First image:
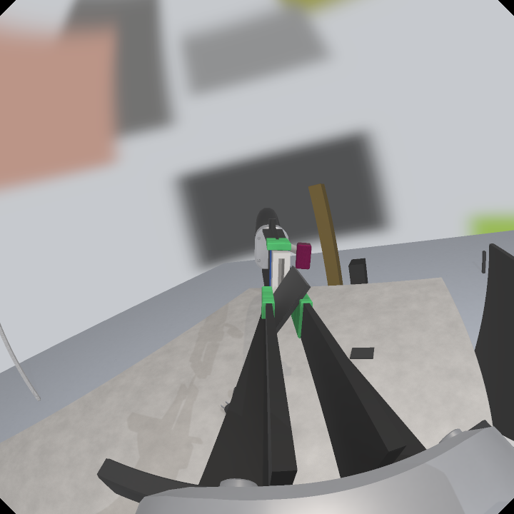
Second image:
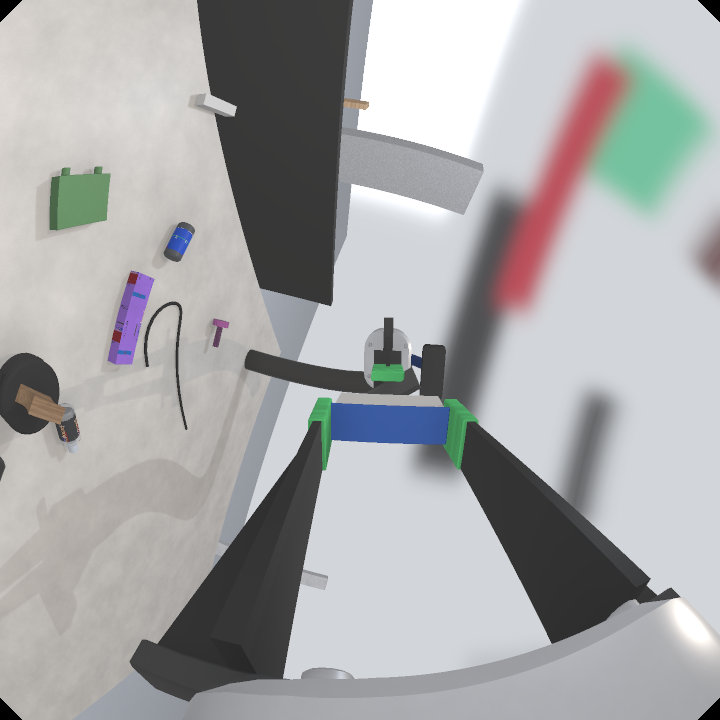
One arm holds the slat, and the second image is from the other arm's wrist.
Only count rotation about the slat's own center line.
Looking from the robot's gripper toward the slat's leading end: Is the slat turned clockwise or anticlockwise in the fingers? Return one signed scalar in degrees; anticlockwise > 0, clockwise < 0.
-32
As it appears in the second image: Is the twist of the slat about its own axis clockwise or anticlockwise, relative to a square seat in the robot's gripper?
anticlockwise
